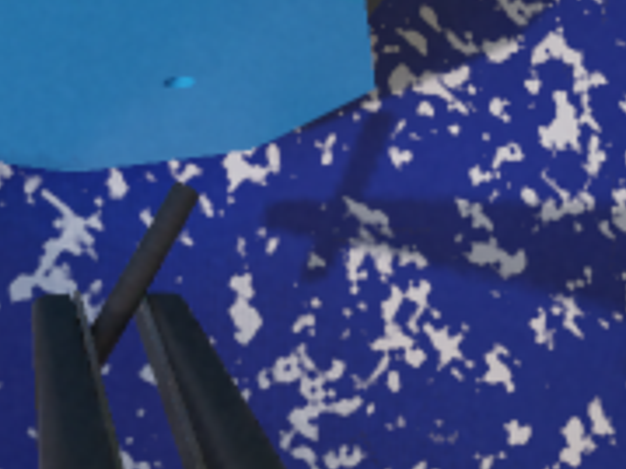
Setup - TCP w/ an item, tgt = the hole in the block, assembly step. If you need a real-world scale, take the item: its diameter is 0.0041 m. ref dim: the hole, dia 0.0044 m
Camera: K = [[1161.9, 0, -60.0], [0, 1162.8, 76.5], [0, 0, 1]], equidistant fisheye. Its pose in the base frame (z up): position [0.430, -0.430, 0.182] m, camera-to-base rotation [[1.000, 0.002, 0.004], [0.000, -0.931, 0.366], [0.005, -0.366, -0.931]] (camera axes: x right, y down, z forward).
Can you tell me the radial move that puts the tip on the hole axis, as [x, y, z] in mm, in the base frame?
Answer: [-0.8, 0.0, 3.8]
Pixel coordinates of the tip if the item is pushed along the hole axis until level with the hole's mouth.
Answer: (179, 92)
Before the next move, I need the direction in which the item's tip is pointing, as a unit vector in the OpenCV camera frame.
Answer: [0.53, -0.76, 0.38]
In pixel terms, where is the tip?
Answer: (186, 190)
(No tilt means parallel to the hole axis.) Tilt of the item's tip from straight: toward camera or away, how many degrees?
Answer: Away, 12°
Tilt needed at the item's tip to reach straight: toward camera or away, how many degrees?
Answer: Toward, 12°
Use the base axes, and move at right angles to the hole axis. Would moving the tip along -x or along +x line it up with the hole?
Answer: -x
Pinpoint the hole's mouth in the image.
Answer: (178, 82)
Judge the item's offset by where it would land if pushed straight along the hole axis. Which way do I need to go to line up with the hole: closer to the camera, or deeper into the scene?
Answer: Closer to the camera.
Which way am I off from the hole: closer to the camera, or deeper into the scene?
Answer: Deeper into the scene.
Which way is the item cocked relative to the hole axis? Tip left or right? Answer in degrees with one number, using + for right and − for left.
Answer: 30
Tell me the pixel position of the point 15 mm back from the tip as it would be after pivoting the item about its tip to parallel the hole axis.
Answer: (192, 299)
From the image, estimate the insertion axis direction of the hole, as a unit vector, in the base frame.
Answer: [0.00, 1.00, 0.00]
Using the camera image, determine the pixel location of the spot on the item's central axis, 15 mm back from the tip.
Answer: (134, 281)
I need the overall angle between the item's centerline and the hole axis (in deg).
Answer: 32 deg
